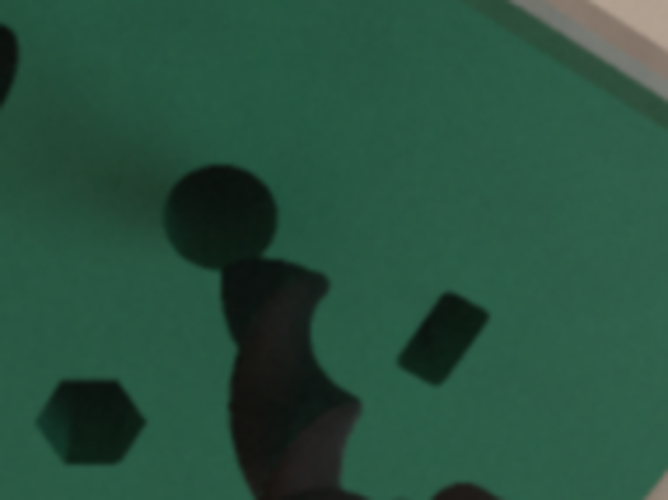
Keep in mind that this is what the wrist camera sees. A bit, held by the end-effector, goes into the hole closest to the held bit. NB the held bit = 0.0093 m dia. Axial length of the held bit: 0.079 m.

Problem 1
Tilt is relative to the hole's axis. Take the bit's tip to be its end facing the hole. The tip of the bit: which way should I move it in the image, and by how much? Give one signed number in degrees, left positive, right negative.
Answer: -2°
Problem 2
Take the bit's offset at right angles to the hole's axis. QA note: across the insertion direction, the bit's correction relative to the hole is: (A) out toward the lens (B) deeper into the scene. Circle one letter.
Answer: A
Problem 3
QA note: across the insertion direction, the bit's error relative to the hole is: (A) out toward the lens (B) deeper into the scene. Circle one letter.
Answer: B
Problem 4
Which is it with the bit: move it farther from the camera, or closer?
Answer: Move it closer to the camera, 4 mm.
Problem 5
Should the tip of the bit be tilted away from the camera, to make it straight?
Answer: No
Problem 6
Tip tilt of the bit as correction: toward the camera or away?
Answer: As correction, the tip should be tilted 3° toward the camera.
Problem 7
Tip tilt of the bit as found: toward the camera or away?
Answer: As found, the tip is tilted 3° away from the camera.
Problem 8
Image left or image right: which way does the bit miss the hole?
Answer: Image right
